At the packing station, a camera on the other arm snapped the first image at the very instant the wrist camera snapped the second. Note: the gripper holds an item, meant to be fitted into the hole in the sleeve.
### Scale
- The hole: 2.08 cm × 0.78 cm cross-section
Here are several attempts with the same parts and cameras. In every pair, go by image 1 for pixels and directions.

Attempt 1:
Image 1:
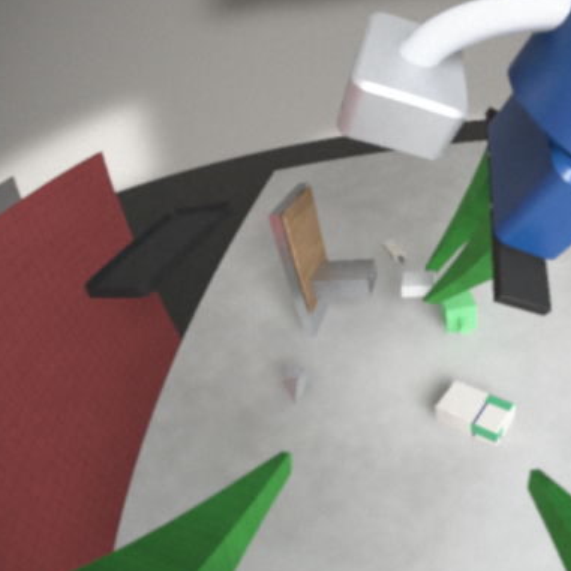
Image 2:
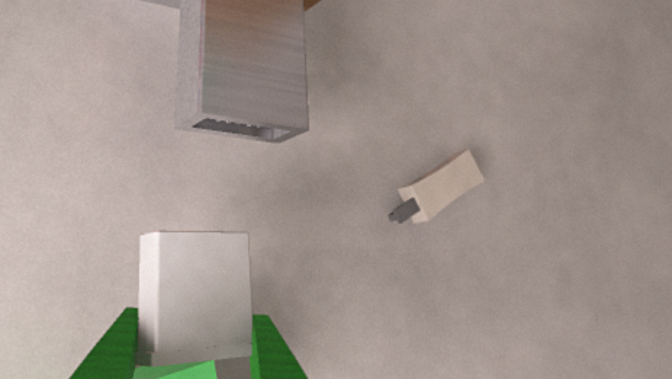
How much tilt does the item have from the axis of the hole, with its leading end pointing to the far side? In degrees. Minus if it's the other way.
-3.0
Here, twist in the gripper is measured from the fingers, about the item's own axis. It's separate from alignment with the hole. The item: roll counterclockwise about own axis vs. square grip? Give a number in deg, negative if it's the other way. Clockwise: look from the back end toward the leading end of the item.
-29.7

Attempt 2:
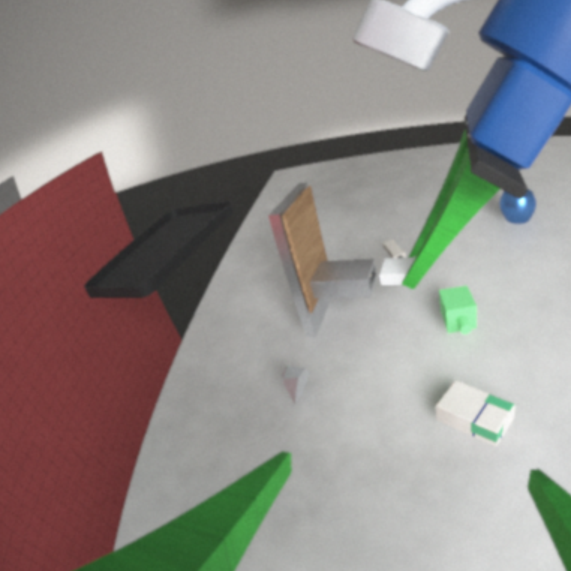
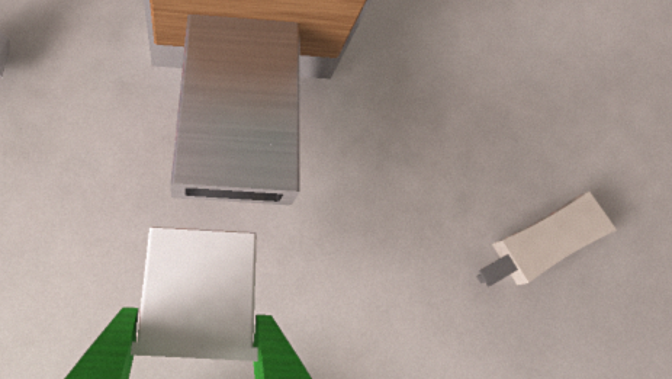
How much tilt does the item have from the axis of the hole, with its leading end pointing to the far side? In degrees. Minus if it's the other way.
-0.4
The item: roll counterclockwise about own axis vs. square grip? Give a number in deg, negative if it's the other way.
0.0

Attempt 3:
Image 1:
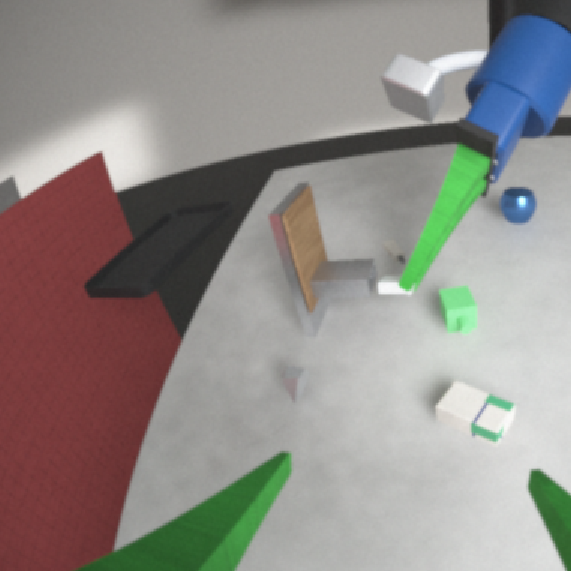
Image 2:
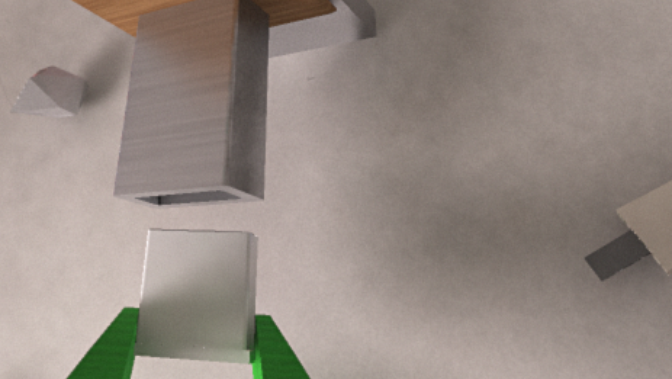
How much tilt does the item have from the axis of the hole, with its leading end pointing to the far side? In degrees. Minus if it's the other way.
0.3
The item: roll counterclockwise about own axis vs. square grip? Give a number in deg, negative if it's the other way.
16.8

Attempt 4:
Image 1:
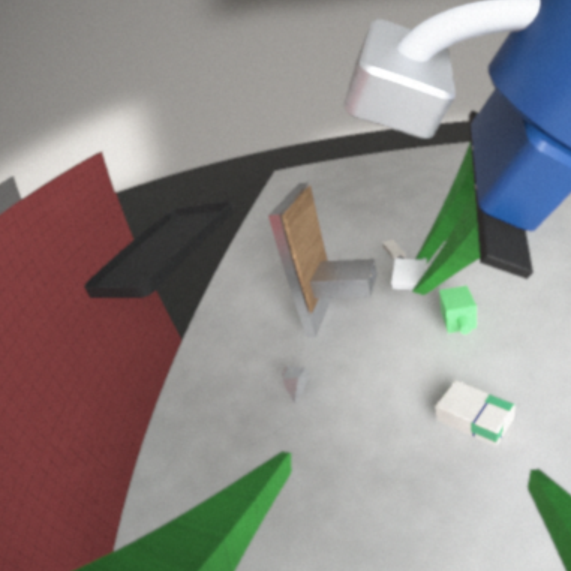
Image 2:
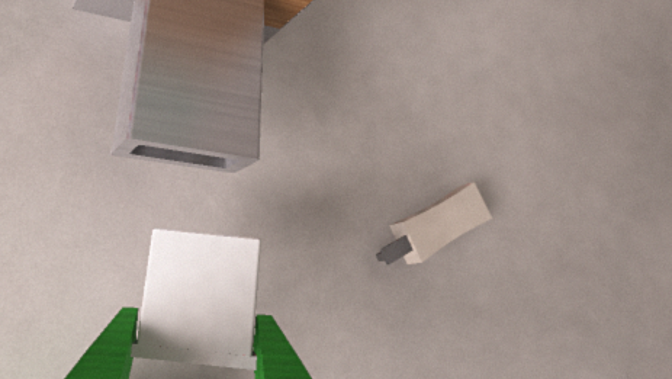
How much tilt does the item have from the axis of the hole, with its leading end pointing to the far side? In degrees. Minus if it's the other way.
-3.0
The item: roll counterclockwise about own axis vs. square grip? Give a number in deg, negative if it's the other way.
2.5
